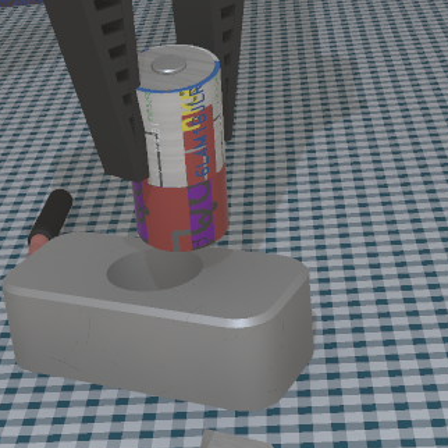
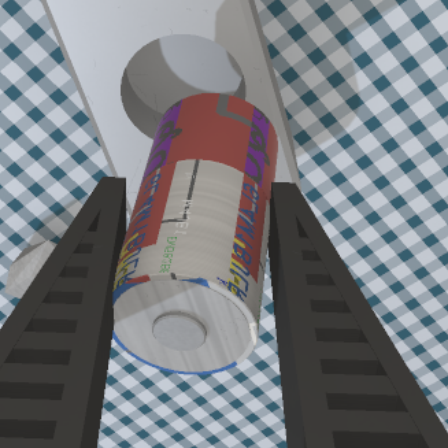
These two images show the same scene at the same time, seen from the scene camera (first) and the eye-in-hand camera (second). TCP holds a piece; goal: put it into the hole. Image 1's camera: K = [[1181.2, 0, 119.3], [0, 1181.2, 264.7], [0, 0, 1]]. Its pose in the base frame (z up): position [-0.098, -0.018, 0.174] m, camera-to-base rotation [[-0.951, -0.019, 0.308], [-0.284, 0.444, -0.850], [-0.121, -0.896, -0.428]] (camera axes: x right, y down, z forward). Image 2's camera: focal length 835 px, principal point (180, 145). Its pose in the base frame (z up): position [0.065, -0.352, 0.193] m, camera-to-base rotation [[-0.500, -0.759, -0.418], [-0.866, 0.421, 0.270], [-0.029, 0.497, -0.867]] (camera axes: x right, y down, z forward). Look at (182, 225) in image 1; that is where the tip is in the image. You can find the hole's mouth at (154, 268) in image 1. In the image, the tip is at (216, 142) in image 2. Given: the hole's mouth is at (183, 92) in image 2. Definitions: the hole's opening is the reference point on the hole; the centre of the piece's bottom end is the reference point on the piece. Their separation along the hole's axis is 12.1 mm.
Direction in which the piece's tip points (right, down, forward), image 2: [0.16, -0.62, 0.77]
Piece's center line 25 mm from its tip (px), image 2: (200, 223)
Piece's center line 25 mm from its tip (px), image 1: (176, 149)
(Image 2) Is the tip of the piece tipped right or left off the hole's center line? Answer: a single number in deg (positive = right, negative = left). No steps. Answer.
7
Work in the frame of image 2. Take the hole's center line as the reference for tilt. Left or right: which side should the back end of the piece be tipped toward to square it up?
Right
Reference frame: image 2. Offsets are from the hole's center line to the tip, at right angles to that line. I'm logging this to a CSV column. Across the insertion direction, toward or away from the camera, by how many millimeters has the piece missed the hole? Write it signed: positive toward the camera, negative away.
-6
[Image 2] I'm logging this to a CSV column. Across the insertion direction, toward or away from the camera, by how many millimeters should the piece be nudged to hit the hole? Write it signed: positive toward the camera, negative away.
6
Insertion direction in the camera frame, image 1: [0.12, 0.90, 0.43]
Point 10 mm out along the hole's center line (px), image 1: (150, 237)
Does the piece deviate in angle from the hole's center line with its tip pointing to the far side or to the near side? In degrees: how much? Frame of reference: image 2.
9° to the near side
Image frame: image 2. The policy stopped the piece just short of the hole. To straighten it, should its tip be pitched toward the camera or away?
Its tip should be pitched away from the camera.
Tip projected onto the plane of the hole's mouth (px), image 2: (216, 115)
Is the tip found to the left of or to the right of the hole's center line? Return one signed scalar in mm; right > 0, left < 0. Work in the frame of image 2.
8
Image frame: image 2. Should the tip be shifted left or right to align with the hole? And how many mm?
8 mm left
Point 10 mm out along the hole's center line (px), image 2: (181, 113)
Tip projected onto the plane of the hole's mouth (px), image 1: (186, 263)
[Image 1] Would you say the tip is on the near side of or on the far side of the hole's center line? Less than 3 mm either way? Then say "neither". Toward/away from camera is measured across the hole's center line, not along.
neither
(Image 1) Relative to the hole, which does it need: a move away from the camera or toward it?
toward
